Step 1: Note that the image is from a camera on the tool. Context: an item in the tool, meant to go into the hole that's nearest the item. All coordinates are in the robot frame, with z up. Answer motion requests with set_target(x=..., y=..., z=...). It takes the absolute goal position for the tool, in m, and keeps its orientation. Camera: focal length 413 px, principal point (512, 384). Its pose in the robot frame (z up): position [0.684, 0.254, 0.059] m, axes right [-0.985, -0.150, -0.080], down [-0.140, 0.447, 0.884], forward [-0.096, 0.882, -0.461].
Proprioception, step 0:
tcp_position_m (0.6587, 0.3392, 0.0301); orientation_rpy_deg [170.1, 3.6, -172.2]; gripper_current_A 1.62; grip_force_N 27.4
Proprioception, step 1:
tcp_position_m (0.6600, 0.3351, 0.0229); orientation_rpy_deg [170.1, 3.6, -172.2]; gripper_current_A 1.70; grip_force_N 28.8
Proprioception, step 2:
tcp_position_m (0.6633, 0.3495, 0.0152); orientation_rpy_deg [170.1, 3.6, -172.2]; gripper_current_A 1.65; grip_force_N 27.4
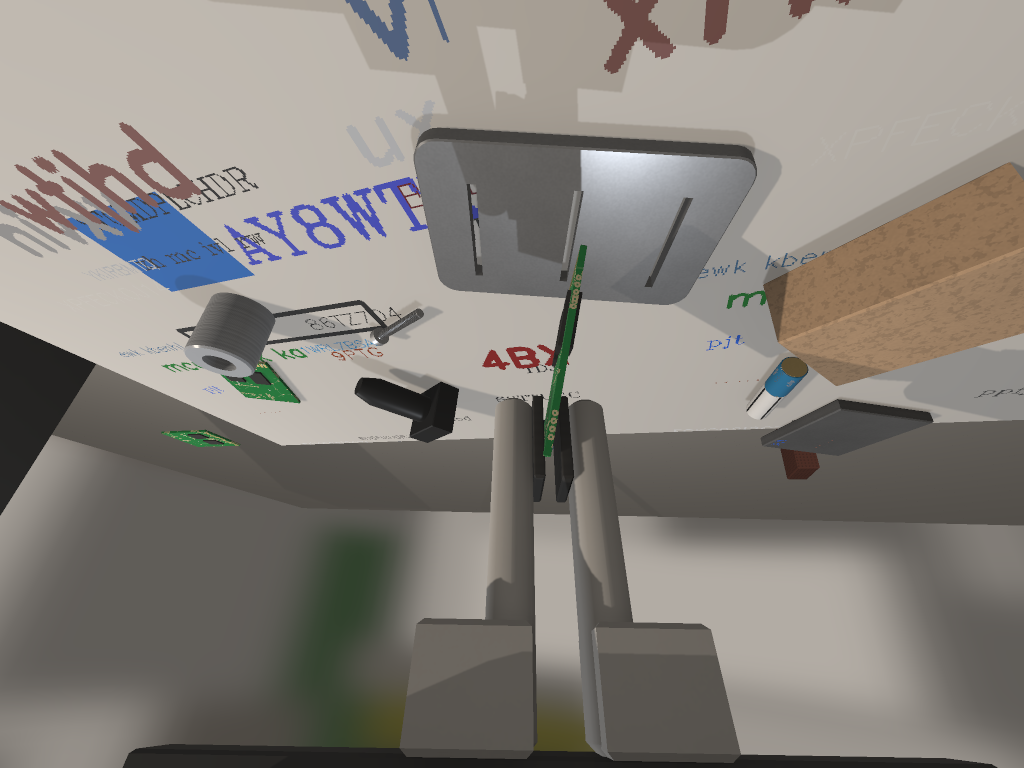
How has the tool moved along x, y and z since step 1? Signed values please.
(0.0033, 0.0144, -0.0077)
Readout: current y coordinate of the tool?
0.3495
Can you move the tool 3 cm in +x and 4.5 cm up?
set_target(x=0.6933, y=0.3495, z=0.0602)
